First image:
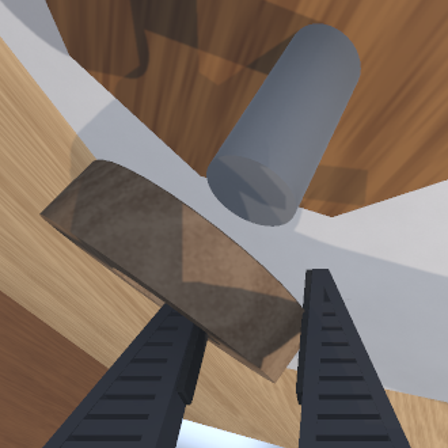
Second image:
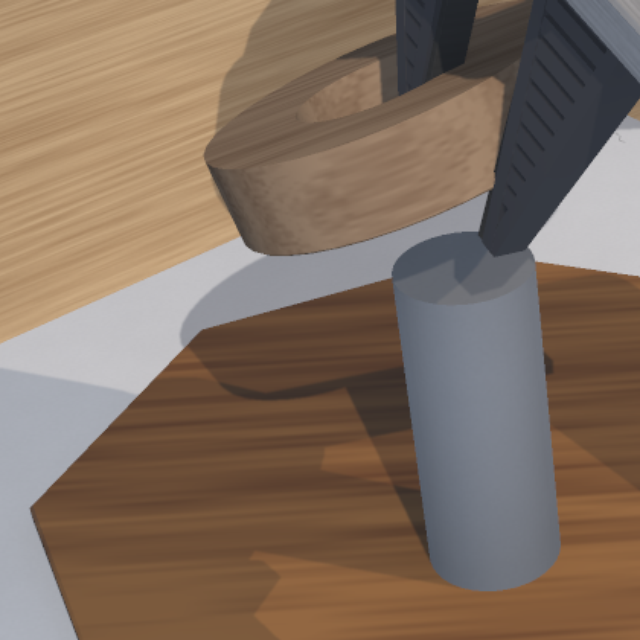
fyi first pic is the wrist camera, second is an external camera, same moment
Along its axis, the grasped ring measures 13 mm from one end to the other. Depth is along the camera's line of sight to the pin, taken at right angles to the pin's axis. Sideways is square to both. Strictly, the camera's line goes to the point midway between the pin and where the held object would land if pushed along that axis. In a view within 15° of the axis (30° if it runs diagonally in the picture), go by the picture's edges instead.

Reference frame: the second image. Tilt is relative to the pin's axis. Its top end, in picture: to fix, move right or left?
right
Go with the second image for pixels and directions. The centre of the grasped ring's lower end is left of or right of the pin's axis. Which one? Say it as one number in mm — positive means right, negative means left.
-4.7
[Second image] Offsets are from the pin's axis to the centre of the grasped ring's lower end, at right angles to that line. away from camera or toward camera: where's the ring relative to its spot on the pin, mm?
away from camera, 1.7 mm
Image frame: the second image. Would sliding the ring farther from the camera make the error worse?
Yes
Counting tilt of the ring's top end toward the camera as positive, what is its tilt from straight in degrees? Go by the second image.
-12°
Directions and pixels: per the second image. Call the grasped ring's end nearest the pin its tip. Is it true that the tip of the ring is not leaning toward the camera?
No
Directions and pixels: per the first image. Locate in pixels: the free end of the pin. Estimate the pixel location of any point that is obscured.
x=251, y=193
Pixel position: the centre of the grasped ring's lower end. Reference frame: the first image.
x=208, y=257
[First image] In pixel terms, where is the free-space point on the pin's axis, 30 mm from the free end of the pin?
x=189, y=304
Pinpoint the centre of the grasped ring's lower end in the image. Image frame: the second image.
x=418, y=165
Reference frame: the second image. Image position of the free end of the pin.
x=463, y=267
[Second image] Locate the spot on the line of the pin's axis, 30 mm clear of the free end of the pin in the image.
x=442, y=82
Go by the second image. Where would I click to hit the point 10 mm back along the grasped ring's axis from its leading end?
x=391, y=102
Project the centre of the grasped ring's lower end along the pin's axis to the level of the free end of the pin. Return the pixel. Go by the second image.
x=430, y=265
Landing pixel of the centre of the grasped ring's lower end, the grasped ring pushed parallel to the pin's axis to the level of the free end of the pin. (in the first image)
x=240, y=201
